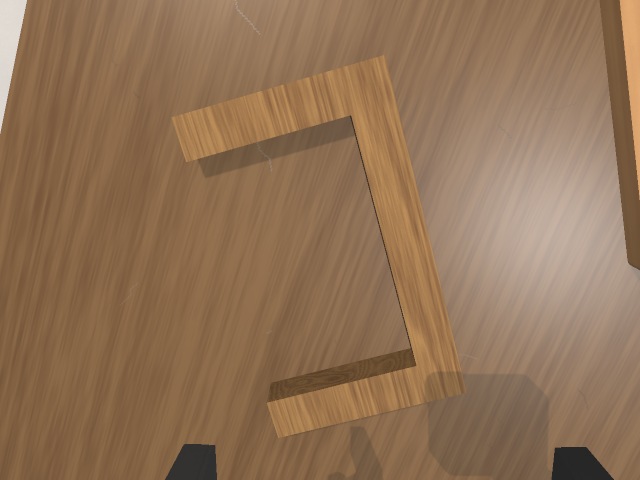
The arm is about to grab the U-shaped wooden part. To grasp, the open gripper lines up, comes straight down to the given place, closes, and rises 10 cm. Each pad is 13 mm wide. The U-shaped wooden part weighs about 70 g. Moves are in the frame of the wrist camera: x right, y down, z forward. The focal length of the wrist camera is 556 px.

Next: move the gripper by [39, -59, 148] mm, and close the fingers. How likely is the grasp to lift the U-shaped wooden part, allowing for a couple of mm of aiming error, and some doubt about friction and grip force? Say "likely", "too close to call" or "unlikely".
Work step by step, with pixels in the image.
Open fingertips: [362, 207] and [501, 207]
Their height above the table: 8 mm
Way in: clear.
The fingers overlap it by 12 mm from their tips.
Width at the pads: 20 mm
Once gripped, the pads press on it about 5° from head-on.
Weight: about 70 g
Center of mass: [357, 248], 26 mm horizontally from the middle of where it's gripped
The pads can hold that.
Answer: likely
